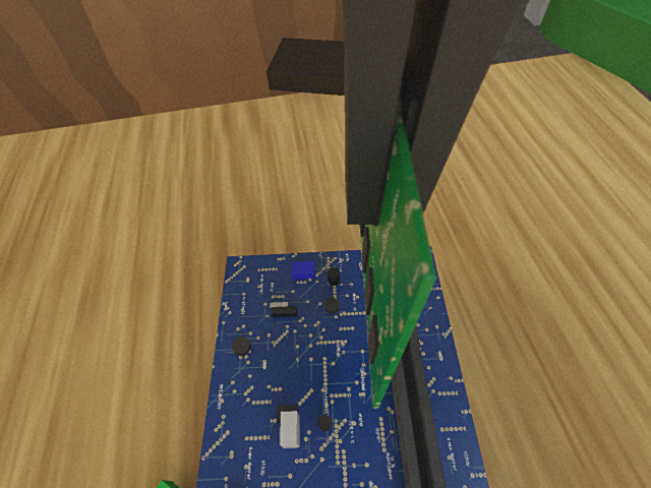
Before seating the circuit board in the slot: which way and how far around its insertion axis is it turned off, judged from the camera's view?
clockwise 2°

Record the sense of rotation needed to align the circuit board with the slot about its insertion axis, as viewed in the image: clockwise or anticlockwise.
anticlockwise

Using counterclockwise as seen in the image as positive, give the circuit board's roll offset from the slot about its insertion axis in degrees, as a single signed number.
-2

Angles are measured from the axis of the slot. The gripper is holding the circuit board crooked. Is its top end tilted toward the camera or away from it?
away

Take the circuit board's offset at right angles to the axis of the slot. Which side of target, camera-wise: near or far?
Far.

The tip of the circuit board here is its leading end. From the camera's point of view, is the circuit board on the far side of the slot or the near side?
The far side

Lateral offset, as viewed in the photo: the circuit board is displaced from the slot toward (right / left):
Left
